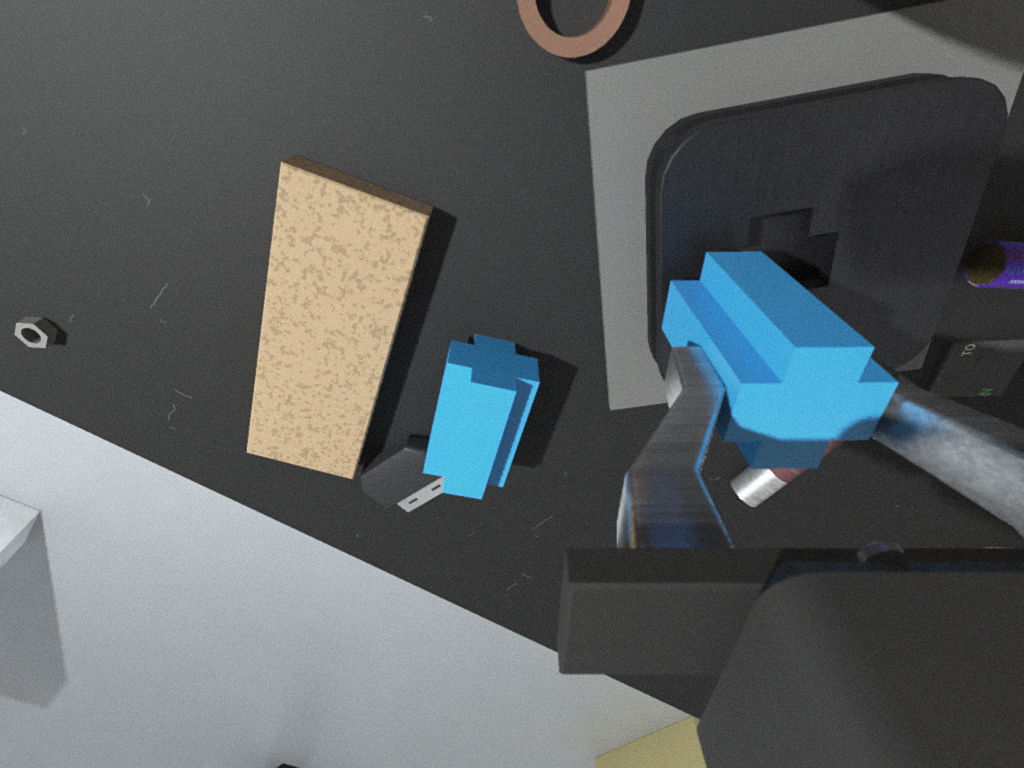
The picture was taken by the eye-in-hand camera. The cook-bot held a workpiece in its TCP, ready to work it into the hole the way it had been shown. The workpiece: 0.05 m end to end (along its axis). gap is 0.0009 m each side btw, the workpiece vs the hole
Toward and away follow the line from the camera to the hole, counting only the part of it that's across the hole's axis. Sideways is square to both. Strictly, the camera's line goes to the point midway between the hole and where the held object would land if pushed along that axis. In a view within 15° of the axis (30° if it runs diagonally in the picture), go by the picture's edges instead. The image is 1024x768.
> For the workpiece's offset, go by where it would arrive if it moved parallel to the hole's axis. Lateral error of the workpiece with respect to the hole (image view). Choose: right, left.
Left
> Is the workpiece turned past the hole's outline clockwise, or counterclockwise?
clockwise
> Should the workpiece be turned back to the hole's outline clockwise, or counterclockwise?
counterclockwise
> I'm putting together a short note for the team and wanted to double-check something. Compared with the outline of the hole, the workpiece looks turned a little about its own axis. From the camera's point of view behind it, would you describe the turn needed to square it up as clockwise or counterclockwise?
Counterclockwise
